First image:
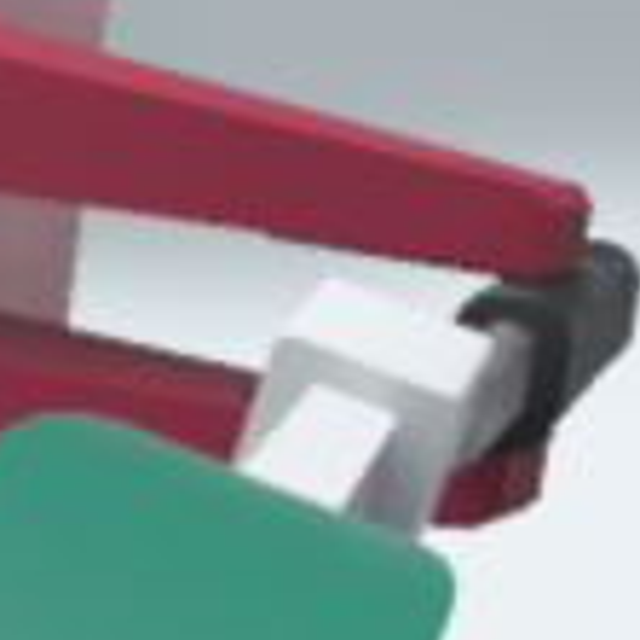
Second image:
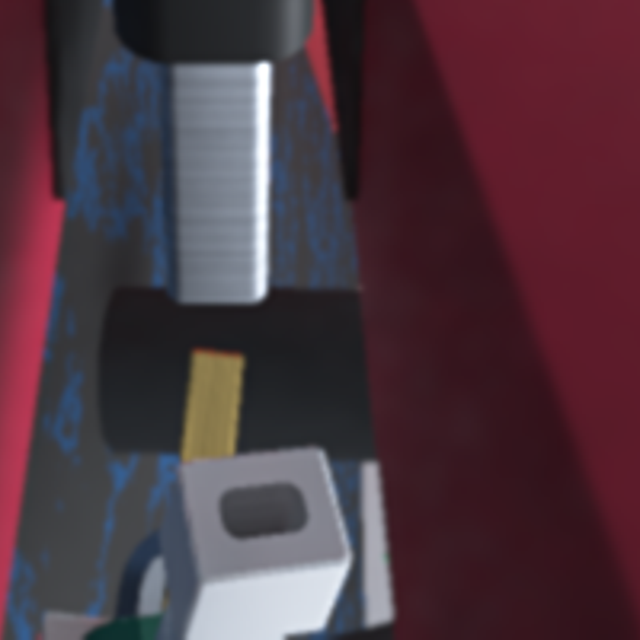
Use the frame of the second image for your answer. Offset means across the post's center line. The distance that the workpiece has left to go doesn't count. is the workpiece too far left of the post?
no

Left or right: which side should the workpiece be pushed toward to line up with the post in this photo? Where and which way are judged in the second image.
left

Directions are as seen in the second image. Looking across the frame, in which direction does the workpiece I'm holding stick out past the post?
To the right.

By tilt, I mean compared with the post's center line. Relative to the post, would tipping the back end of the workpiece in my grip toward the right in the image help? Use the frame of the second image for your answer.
Yes

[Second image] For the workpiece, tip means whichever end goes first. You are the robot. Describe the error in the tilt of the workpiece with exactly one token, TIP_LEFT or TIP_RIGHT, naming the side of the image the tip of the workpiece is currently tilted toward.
TIP_RIGHT
